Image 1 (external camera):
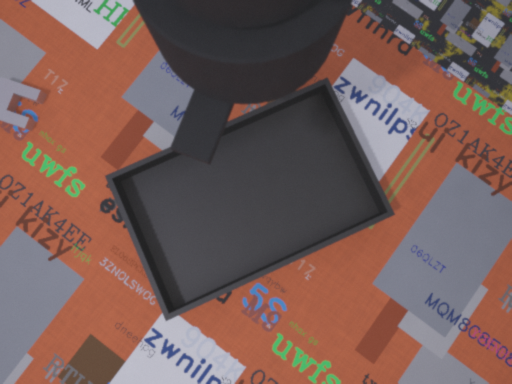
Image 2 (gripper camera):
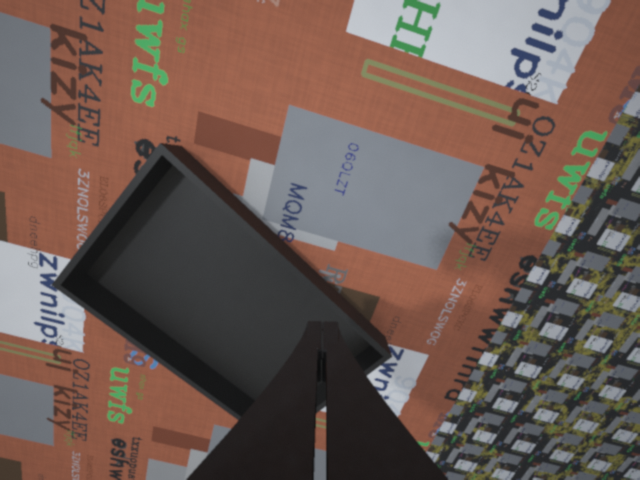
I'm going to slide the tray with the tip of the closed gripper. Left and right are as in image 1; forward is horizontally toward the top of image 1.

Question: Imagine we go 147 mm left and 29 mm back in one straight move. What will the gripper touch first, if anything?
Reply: Nothing
